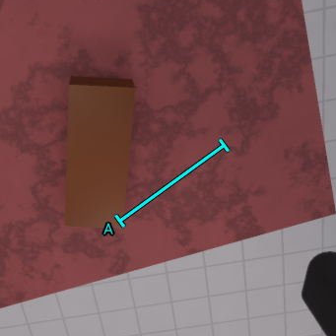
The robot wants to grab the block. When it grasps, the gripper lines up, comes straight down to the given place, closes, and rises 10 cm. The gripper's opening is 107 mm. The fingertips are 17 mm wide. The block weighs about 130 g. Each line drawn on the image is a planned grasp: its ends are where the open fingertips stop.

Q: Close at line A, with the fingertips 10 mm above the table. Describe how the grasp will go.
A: A finger hits the block on the way in.
